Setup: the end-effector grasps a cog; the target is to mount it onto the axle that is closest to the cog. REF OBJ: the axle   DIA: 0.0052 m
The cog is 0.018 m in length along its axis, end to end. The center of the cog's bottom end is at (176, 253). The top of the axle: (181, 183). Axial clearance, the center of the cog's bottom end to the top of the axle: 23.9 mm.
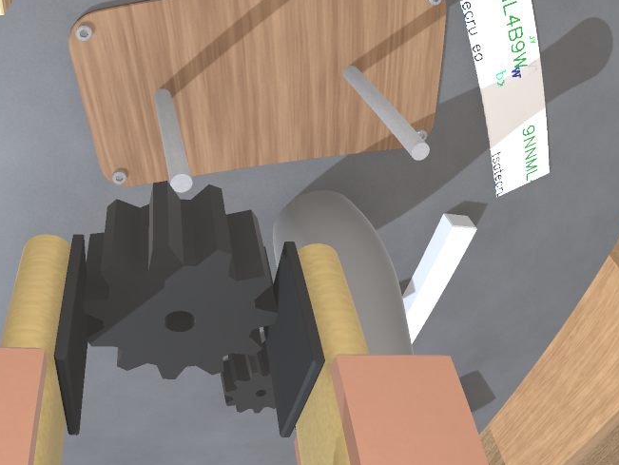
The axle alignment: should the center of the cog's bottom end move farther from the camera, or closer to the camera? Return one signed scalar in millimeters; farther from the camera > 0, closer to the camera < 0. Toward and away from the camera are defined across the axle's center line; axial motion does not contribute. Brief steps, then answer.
Leading end at (176, 253), axle at (181, 183)
Gap along the axis ≈ 23.9 mm
Pushed straight on, it lands at (165, 187)
Its miss has a component of 0.9 px farther from the camera
Scale that way ≈ 3.55 px/mm
Offset = 0.9 / 3.55 = 0.3 mm
So: -0.3

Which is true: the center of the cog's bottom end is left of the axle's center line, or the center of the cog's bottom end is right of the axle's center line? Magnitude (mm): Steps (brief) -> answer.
Leading end at (176, 253), axle at (181, 183)
Gap along the axis ≈ 23.9 mm
Pushed straight on, it lands at (165, 187)
Its miss has a component of 16.1 px left
Scale that way ≈ 4.32 px/mm
Offset = 16.1 / 4.32 = 3.7 mm
So: 3.7 mm left

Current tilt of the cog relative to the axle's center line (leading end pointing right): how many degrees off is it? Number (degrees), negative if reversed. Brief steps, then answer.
Leading end at (176, 253)
10 mm back along its center line: (178, 289)
If it were straight, that would be at (182, 289)
The difference has a component of 4.4 px left
At about 5.39 px/mm, that's 4.4 / 5.39 = 0.8 mm
Its rear end leans asin(0.8 / 10) = 5° that way, so its leading end points right
So: 5
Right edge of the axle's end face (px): (192, 181)
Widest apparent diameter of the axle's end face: 22 px
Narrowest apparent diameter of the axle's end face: 18 px
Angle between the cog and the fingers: 0 degrees
